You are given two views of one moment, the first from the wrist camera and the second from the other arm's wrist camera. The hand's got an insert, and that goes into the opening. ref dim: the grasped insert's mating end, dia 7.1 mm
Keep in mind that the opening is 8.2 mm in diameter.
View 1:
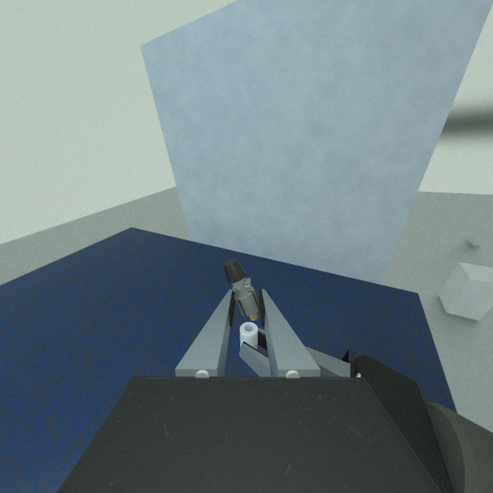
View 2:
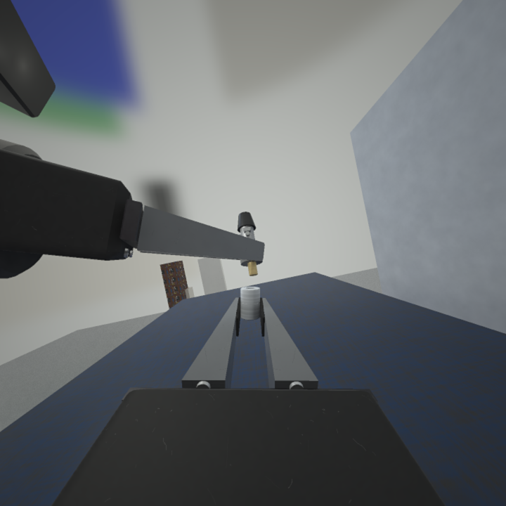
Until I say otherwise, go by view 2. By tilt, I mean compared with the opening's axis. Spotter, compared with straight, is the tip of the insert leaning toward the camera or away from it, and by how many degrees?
Toward the camera, 18.5°
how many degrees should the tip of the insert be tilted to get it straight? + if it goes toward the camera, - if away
-18.5°
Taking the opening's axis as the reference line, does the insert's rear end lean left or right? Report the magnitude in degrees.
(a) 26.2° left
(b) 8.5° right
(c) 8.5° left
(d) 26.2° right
c
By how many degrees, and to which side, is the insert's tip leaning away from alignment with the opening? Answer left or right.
8.5 degrees, right
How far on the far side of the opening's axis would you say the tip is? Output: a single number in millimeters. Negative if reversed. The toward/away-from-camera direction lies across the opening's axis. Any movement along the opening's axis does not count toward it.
-4
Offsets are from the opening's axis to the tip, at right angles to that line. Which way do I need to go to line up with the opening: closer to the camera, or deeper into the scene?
Deeper into the scene.
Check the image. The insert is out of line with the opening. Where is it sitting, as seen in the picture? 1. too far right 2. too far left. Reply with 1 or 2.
1
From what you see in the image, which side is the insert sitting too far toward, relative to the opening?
The right
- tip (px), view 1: (254, 317)
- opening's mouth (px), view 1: (248, 328)
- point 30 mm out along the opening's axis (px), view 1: (248, 299)
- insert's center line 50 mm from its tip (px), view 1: (233, 269)
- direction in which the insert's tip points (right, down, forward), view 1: [0.36, 0.89, 0.28]
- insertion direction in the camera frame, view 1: [0.01, 0.94, 0.33]
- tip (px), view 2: (253, 275)
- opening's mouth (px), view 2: (250, 288)
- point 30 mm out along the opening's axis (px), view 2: (250, 252)
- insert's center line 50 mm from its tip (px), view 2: (245, 221)
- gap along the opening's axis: 11 mm
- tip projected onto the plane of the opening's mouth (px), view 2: (253, 288)
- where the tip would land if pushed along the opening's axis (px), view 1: (254, 328)
